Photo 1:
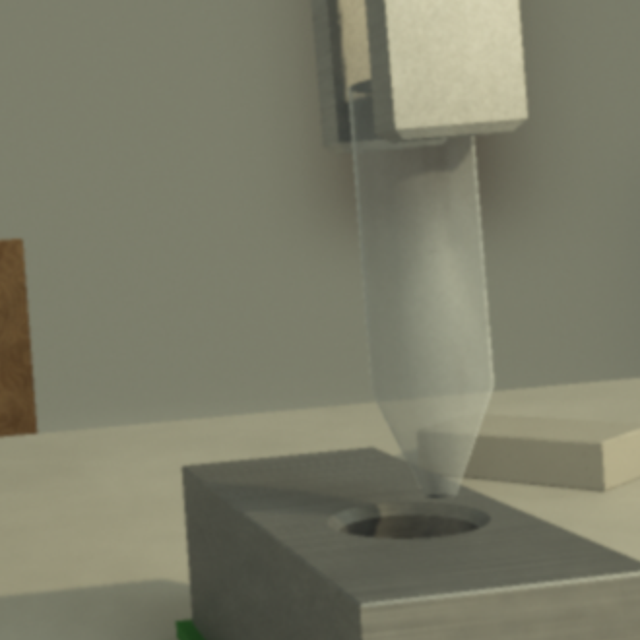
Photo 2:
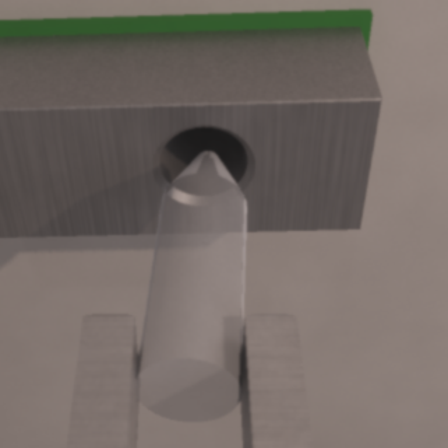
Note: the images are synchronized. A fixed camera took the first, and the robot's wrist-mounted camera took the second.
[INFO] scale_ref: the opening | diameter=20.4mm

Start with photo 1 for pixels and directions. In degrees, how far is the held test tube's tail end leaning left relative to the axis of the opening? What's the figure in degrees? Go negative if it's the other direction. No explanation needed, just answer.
1
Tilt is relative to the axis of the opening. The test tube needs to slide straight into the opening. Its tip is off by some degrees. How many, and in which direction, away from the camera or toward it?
4 degrees, toward the camera.
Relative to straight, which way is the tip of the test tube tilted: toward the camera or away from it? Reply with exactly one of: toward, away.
toward
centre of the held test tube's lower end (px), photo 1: [440, 496]
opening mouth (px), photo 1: [407, 519]
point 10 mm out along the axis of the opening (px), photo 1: [403, 452]
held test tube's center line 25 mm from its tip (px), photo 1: [427, 327]
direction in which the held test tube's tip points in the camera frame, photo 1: [0.07, 1.00, -0.04]
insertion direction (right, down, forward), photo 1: [0.07, 1.00, 0.03]
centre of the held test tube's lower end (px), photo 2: [208, 159]
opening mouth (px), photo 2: [203, 167]
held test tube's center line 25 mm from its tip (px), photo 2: [201, 236]
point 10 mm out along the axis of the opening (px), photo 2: [204, 196]
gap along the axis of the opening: 3.2 mm
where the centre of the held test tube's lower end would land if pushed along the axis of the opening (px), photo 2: [207, 150]
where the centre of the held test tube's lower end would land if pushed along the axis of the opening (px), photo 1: [441, 517]
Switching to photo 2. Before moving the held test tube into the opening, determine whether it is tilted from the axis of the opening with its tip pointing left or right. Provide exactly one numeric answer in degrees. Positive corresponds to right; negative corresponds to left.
4
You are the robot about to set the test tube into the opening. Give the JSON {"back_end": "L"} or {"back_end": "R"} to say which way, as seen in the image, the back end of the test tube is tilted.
{"back_end": "L"}
